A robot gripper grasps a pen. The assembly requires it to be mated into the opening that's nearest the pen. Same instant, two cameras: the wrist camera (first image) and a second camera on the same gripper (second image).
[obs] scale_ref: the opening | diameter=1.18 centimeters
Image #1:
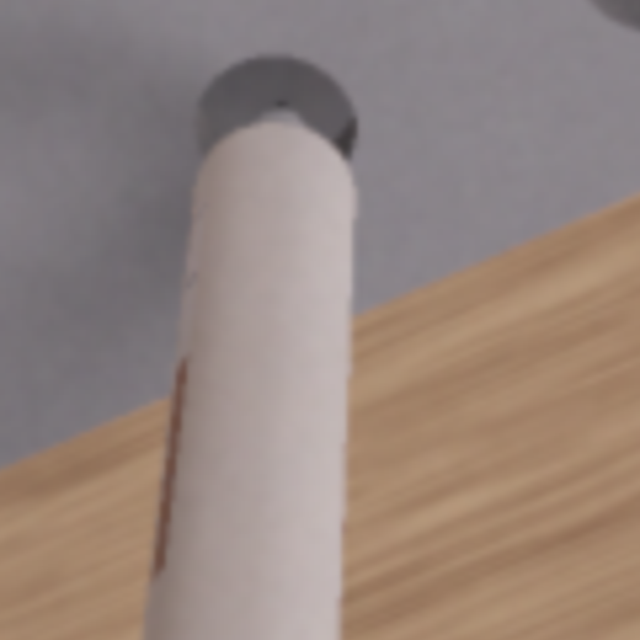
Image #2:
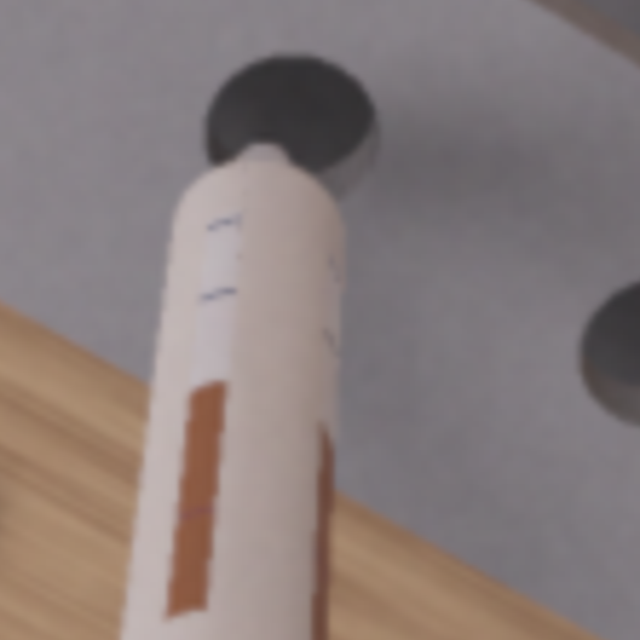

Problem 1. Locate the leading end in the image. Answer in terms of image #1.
(281, 108)

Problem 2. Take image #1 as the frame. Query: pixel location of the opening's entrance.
(275, 128)

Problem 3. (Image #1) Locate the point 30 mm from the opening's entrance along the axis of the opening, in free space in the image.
(258, 343)

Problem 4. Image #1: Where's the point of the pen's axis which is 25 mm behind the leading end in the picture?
(269, 268)

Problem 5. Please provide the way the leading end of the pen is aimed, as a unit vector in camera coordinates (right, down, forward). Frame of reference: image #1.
[0.01, -0.45, 0.89]

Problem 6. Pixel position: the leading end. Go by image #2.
(265, 142)

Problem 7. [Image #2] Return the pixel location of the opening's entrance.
(292, 135)

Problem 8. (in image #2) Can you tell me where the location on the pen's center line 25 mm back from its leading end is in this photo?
(251, 317)

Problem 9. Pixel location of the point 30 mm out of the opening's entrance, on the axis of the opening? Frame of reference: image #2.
(296, 339)

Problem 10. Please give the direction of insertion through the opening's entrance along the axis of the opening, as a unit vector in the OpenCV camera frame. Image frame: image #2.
[-0.03, -0.44, 0.90]

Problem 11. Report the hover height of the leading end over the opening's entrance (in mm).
0 mm

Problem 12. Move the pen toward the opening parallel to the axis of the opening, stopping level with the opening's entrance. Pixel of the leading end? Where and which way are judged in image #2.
(265, 141)

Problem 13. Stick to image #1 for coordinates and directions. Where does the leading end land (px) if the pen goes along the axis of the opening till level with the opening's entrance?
(281, 107)

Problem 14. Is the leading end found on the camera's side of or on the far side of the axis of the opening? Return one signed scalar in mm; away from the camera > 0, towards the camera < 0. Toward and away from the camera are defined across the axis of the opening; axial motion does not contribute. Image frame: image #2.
0

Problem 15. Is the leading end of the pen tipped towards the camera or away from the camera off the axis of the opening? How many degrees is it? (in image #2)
towards, 1.1°

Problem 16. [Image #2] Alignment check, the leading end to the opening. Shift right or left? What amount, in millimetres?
right, 2 mm

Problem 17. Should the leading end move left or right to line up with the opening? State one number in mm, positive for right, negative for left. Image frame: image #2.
+2
